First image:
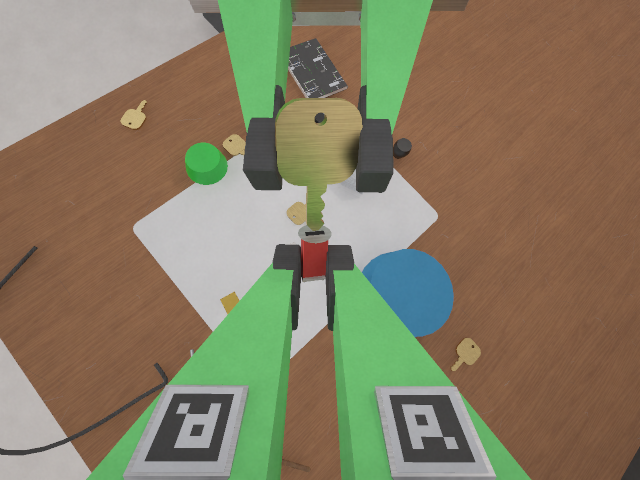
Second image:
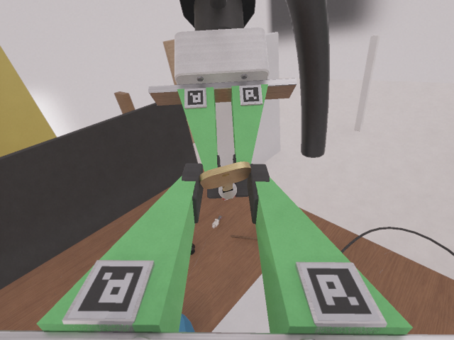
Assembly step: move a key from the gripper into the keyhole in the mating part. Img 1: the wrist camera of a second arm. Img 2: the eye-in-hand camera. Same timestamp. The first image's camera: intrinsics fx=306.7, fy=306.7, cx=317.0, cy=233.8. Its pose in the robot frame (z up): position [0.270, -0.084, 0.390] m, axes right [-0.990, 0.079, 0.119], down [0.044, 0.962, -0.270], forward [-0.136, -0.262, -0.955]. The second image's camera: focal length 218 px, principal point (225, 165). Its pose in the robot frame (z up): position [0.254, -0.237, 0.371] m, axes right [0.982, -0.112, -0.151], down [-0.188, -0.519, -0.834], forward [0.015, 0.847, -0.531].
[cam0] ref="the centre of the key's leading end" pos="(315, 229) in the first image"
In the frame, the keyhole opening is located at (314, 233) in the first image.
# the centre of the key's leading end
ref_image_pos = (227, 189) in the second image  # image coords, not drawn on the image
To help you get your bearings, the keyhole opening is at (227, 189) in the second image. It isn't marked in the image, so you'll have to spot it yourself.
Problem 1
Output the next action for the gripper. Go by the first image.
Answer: It's lined up and straight, so slide it straight in.
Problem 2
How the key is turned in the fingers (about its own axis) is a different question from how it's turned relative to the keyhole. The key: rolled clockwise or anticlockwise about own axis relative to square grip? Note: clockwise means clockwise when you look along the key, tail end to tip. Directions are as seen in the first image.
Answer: Anticlockwise
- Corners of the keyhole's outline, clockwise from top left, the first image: (304, 232), (323, 230), (325, 234), (305, 236)
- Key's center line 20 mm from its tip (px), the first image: (317, 181)
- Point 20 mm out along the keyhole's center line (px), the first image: (316, 186)
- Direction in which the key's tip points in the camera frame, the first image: [-0.04, 0.82, 0.57]
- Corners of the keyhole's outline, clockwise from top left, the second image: (222, 189), (232, 186), (233, 190), (222, 193)
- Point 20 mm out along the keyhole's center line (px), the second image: (226, 183)
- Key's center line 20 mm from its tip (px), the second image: (226, 182)
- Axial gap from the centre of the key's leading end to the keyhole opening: 2.0 mm
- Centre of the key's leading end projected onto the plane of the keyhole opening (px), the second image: (227, 189)
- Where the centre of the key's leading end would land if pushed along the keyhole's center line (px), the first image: (314, 233)
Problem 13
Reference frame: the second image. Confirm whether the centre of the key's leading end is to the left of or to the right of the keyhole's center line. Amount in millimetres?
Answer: 0.0 mm
